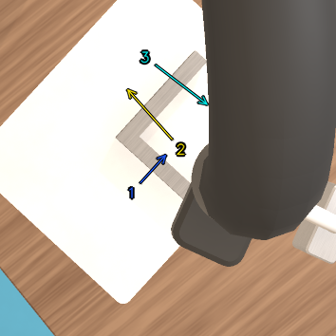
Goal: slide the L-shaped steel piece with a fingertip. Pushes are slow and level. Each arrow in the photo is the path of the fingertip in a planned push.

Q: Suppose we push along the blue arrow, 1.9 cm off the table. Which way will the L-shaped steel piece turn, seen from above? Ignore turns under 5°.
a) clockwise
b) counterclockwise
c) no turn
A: b
